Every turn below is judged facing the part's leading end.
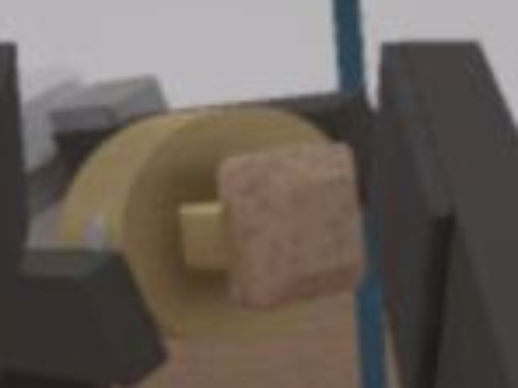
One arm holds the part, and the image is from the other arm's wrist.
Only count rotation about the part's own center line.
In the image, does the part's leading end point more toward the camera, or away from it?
Toward
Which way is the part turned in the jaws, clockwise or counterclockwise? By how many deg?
Clockwise, 19 degrees
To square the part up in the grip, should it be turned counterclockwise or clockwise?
Counterclockwise
